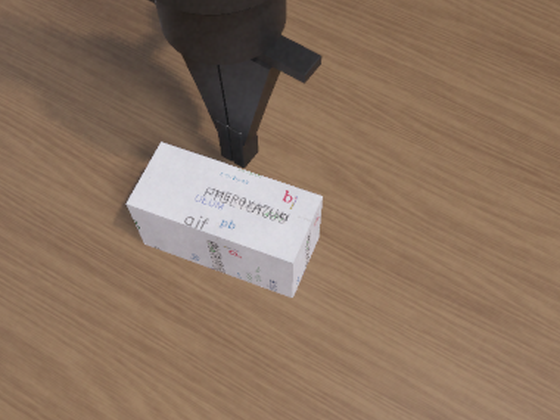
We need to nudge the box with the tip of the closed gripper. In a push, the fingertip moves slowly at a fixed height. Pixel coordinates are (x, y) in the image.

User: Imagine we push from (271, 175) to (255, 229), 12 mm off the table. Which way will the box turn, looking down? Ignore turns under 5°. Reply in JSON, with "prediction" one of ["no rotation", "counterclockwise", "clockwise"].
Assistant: {"prediction": "clockwise"}
